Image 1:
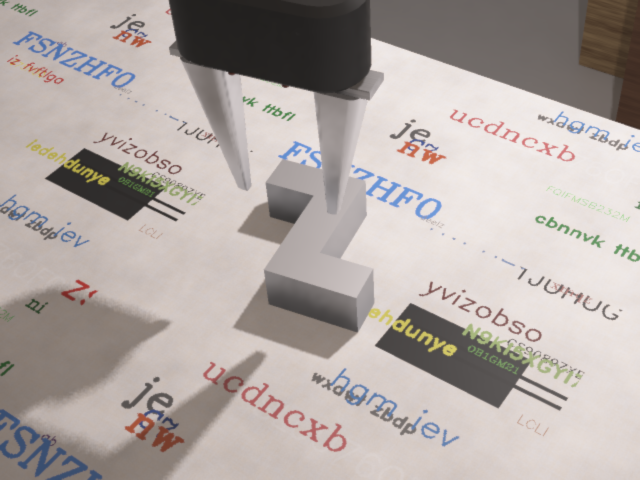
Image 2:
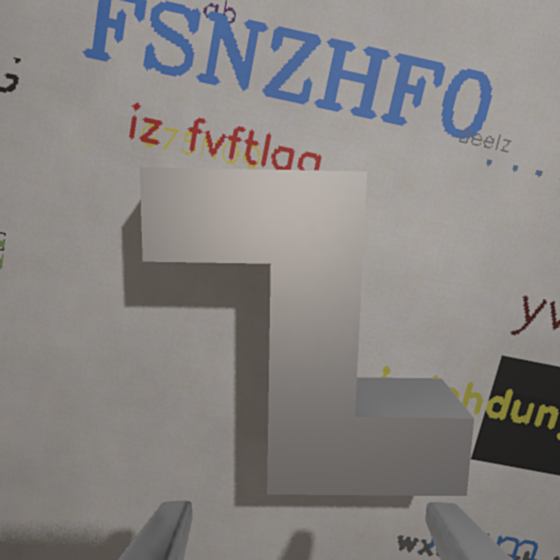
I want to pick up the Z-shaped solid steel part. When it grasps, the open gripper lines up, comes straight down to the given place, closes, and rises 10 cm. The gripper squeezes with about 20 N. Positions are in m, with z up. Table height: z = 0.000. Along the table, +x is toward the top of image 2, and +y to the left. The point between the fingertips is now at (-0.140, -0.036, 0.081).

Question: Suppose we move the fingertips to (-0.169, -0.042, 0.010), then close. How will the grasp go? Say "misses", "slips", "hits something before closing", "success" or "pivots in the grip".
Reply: hits something before closing

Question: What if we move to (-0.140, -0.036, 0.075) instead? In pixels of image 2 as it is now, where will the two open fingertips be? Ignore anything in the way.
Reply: (195, 495) and (419, 497)

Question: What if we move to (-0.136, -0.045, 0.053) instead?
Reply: (235, 438) and (429, 439)

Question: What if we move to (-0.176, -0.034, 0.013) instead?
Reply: (217, 484) and (367, 485)

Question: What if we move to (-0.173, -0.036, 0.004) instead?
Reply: (224, 464) and (368, 465)

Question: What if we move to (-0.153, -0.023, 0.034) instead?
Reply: (175, 457) and (346, 458)

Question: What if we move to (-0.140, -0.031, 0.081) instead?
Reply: (173, 511) and (407, 513)

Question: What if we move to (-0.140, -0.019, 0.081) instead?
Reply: (123, 512) and (357, 513)
